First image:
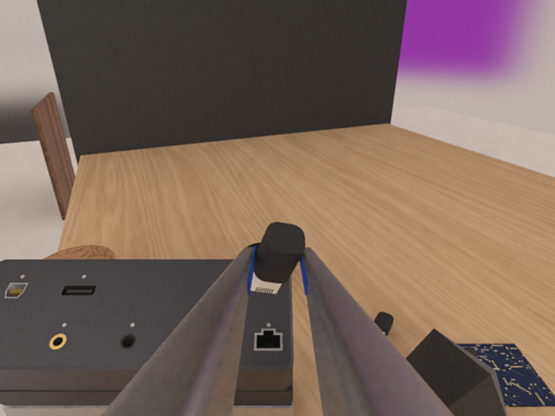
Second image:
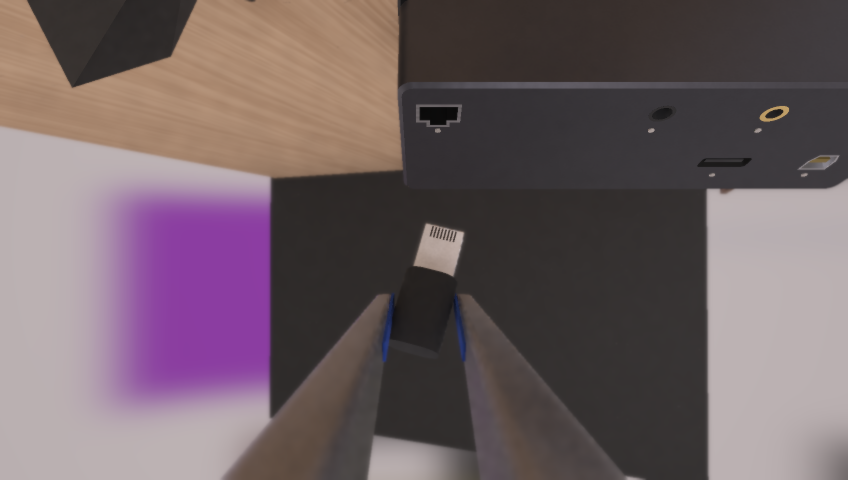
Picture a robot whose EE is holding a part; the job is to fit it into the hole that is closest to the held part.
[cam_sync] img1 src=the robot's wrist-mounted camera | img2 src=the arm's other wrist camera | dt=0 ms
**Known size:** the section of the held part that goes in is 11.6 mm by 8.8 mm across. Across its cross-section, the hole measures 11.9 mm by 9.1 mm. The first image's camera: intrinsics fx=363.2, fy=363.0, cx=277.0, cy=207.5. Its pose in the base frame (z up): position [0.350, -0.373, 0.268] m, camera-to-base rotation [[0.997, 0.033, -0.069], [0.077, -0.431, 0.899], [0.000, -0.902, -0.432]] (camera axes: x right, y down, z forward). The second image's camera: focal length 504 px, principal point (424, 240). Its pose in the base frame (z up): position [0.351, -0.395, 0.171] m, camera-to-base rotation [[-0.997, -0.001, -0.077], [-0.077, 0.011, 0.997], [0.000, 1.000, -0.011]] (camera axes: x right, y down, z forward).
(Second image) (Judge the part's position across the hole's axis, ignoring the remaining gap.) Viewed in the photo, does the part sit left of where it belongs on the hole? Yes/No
No
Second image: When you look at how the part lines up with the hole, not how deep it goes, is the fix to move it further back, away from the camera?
No
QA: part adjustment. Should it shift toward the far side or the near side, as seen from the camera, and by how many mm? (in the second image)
Near side, 11 mm
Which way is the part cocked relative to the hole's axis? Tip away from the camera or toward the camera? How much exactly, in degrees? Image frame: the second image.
away, 1°
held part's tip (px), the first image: (263, 285)
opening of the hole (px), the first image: (268, 341)
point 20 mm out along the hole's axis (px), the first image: (267, 324)
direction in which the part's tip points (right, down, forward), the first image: [-0.26, 0.64, 0.72]
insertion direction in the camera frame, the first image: [0.00, 0.67, 0.74]
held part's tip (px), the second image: (444, 232)
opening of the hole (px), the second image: (438, 113)
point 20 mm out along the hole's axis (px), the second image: (439, 169)
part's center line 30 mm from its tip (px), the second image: (418, 326)
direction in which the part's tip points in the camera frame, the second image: [0.26, -0.89, 0.38]
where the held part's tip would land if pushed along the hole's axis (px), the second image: (442, 134)
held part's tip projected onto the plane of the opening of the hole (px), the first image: (265, 320)
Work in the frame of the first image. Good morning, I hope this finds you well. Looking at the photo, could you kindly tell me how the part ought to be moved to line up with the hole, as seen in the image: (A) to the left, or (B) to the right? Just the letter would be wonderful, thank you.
B
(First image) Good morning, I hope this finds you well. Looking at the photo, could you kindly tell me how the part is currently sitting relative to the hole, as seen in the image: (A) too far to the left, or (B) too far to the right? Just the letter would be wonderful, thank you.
A
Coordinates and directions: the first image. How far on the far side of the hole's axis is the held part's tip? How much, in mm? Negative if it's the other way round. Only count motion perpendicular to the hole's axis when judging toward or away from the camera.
+11
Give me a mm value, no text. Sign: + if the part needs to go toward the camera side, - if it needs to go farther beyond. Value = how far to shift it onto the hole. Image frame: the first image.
11
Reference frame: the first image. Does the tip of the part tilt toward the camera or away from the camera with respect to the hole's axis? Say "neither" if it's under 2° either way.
neither
